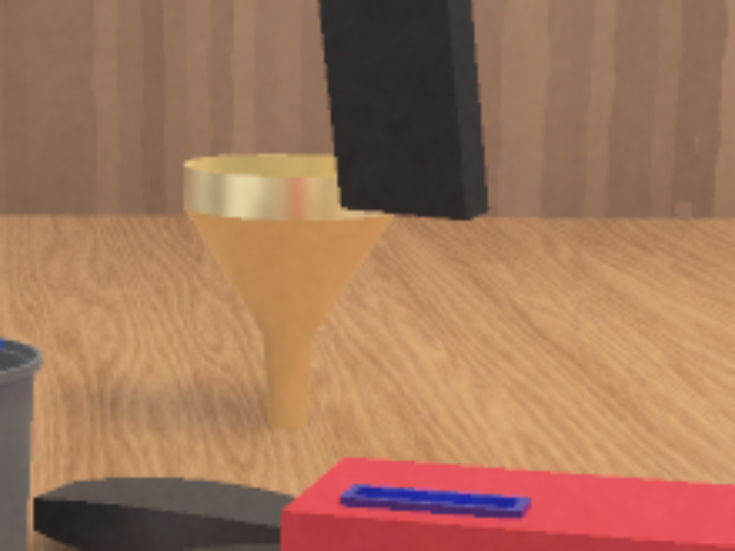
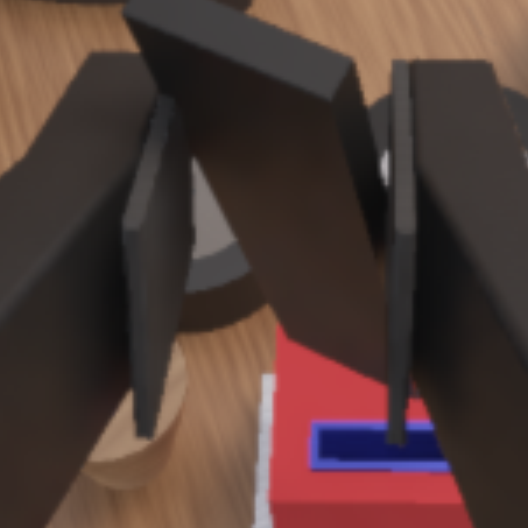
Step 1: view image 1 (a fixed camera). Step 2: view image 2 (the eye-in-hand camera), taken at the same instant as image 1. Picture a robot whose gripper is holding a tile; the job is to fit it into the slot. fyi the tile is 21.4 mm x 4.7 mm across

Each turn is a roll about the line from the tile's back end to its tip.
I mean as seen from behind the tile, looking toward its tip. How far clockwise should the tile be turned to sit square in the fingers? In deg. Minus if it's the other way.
-26.5

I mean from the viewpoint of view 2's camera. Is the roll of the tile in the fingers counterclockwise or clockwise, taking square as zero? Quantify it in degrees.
26.5 deg clockwise

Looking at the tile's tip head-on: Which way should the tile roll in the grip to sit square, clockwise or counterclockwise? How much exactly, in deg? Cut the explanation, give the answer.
26.5 deg clockwise

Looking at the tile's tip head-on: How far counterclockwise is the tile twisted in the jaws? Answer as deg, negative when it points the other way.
+26.5

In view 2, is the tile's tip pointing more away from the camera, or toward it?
away
